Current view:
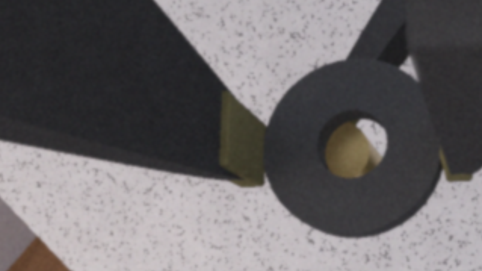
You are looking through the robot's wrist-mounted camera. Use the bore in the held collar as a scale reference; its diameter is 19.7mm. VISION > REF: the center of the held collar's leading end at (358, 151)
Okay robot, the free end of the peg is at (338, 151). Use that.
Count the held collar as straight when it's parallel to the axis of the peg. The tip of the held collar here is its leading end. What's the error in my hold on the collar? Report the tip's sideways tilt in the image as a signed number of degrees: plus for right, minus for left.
4.2°
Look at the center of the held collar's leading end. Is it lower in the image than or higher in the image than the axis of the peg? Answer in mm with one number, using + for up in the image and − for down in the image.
-1.7
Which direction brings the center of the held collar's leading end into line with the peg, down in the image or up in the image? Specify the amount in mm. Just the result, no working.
Up, 1.7 mm
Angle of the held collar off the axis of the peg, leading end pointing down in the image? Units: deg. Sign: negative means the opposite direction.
+5.9
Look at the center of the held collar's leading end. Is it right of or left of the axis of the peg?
Right
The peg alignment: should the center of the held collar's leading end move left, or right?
Left
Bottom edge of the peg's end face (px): (337, 182)
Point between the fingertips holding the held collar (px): (355, 152)
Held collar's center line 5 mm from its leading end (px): (354, 146)
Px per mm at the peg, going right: 3.3
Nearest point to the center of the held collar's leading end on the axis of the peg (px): (332, 146)
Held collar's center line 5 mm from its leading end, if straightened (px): (355, 148)
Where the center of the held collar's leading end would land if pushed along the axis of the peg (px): (363, 156)
